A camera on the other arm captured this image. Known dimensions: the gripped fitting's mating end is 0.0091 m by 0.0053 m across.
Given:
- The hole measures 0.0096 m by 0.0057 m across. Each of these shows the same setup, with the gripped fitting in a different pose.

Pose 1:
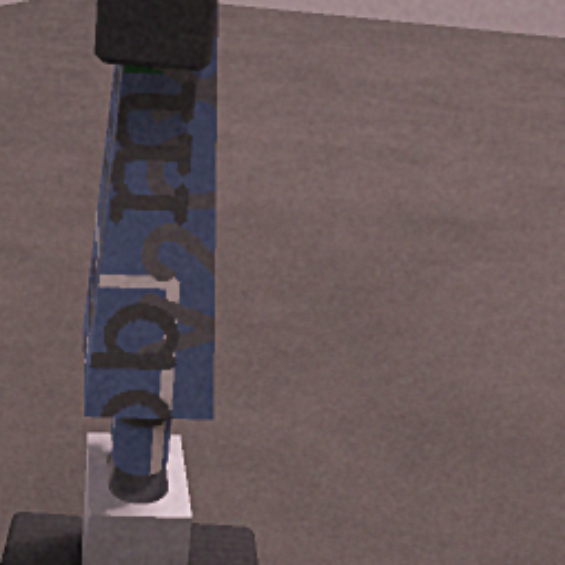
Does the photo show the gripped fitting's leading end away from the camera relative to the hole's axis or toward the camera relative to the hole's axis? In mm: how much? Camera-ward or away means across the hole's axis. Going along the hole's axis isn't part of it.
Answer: away, 0.1 mm

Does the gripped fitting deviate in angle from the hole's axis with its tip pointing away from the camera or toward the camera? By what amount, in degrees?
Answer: 0°
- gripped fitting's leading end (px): (139, 448)
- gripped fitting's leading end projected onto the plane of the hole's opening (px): (137, 472)

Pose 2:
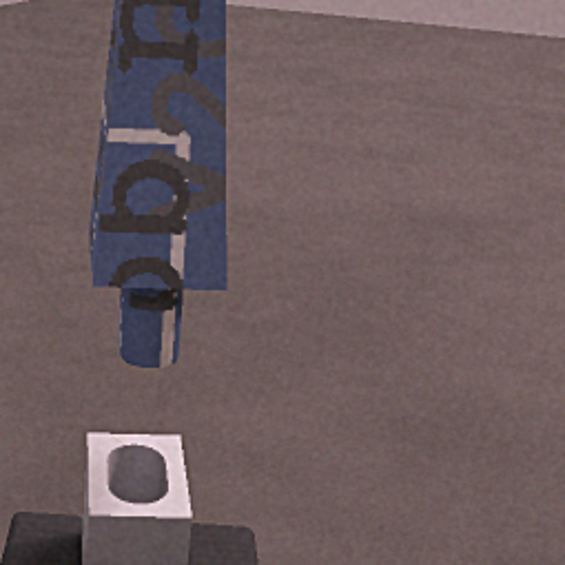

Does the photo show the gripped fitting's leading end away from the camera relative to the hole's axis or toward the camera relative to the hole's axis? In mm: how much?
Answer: toward, 0.2 mm

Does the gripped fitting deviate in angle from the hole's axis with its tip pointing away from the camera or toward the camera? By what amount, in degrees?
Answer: toward, 8°
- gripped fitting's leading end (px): (147, 349)
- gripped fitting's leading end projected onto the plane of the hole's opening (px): (138, 474)

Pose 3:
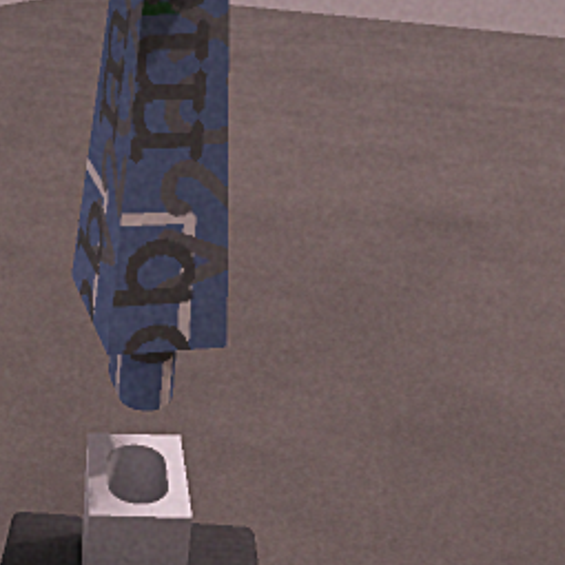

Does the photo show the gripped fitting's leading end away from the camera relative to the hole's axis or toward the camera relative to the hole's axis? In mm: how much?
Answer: away, 5.7 mm

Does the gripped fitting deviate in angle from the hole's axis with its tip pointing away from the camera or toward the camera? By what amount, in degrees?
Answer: 0°
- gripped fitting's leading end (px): (139, 386)
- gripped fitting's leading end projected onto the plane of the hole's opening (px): (136, 439)

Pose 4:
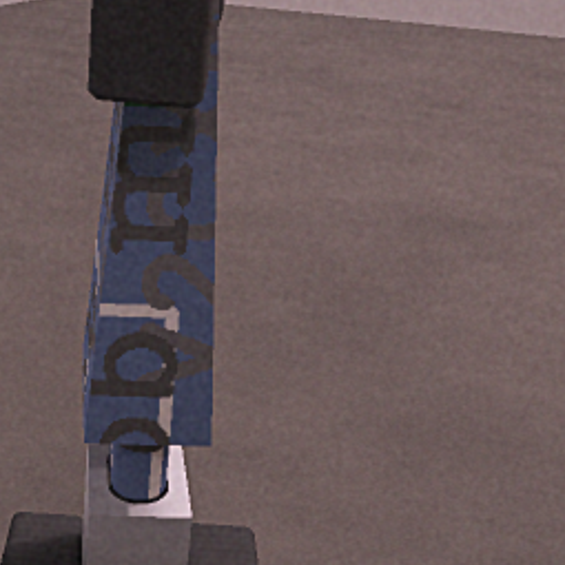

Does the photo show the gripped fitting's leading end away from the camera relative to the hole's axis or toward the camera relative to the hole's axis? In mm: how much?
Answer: 0.0 mm

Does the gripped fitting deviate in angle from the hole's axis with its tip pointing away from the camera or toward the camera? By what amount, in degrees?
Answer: 0°
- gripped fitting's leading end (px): (137, 472)
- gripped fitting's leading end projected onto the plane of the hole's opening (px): (137, 473)

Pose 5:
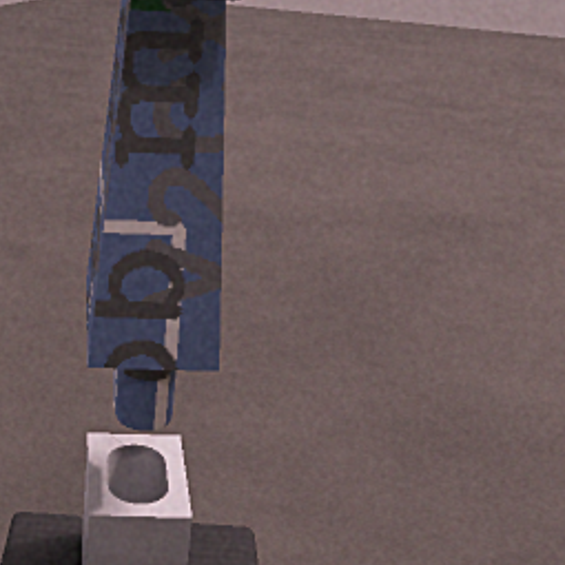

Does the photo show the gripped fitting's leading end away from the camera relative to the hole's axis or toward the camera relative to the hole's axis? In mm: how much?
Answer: 0.0 mm

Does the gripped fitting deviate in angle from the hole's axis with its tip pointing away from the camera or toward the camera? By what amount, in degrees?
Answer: 0°
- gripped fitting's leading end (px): (142, 404)
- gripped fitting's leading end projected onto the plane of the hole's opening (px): (137, 473)

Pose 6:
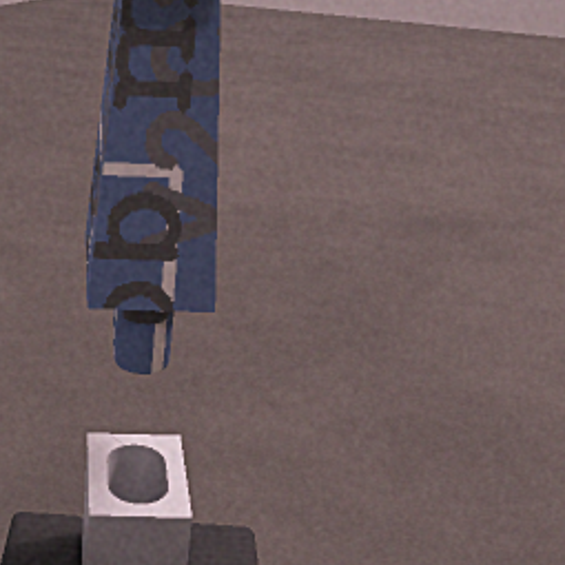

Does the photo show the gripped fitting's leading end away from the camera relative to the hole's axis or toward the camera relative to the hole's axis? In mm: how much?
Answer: away, 4.5 mm

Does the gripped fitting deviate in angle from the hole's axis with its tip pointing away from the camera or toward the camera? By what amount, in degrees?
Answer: 0°
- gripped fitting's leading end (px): (140, 350)
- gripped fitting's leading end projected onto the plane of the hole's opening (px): (133, 446)

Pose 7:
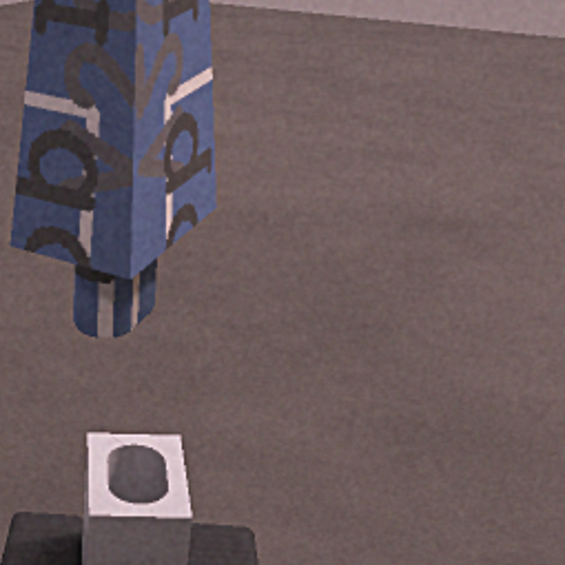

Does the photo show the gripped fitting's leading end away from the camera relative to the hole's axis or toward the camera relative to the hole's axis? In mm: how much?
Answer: toward, 2.3 mm

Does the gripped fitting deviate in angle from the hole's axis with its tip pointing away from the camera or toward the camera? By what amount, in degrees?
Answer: away, 1°
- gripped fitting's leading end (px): (114, 314)
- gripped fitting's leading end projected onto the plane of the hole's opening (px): (104, 485)

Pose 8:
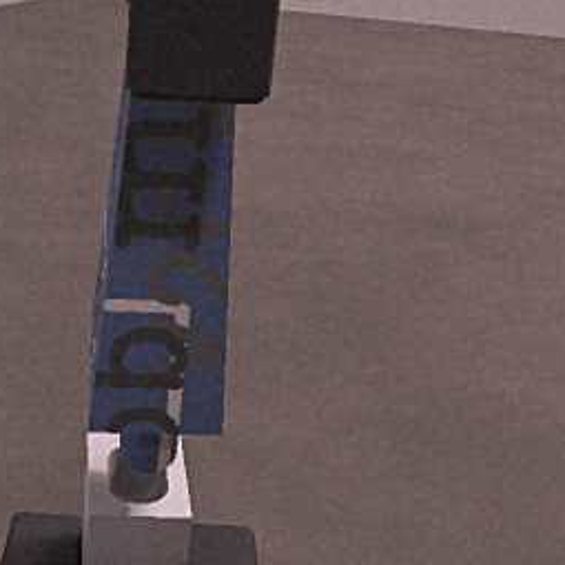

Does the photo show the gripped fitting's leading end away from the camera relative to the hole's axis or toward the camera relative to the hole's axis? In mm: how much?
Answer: toward, 2.0 mm

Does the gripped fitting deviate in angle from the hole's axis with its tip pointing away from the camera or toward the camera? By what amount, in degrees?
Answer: away, 11°
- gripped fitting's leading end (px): (147, 437)
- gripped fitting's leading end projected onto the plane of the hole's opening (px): (143, 486)
